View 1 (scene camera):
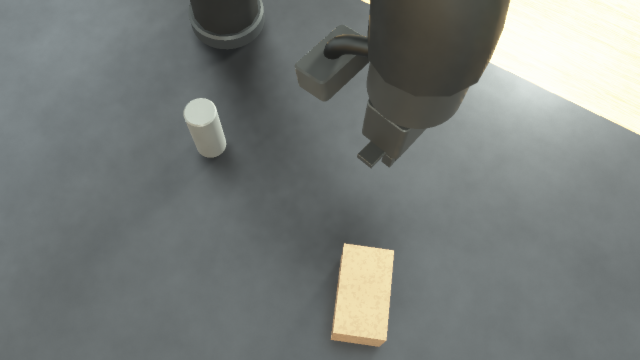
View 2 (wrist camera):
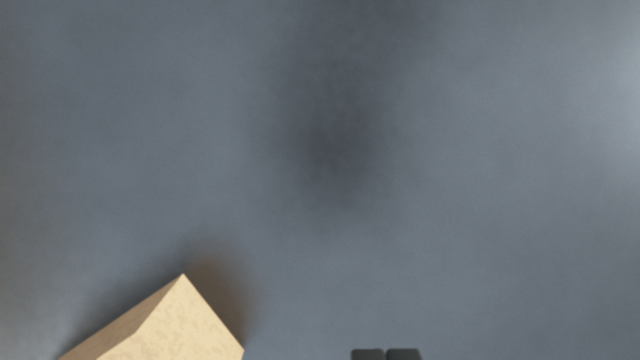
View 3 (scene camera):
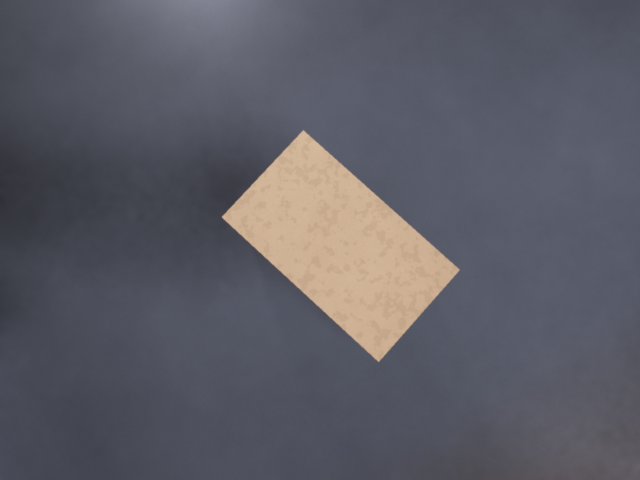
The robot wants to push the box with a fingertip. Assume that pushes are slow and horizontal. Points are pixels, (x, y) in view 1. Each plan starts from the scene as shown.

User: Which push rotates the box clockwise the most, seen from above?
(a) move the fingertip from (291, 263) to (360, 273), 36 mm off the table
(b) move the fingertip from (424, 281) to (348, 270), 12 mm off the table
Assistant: (a)
